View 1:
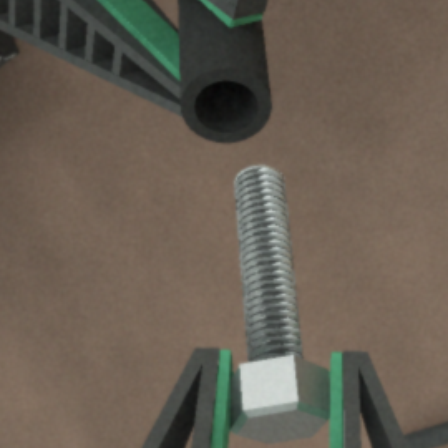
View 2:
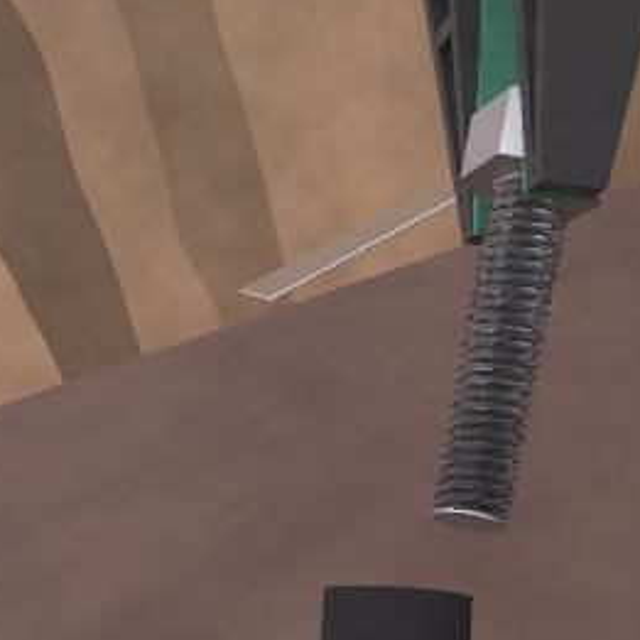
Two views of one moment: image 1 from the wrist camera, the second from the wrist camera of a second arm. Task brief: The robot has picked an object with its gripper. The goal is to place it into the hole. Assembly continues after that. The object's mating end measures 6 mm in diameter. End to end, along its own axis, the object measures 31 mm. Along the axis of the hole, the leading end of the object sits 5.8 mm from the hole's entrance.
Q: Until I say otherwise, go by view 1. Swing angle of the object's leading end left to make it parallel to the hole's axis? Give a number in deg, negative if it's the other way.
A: 0.0

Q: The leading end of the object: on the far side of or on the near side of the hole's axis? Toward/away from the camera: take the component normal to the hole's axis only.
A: far side

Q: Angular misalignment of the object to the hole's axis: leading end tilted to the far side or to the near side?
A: near side

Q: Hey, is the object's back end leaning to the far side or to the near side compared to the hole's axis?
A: far side
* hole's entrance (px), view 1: [226, 107]
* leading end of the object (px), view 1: [259, 180]
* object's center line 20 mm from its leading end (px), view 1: [273, 333]
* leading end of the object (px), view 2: [468, 523]
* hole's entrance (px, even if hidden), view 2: [398, 593]
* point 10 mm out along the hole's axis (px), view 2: [406, 450]
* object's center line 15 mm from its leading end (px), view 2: [506, 325]
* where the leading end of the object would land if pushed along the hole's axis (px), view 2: [464, 603]
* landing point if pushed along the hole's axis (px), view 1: [256, 146]

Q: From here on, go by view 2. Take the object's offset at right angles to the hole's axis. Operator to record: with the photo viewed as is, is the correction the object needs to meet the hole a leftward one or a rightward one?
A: Leftward

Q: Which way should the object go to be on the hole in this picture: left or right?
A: left

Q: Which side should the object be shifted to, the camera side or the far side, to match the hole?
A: The camera side, 4.6 mm.
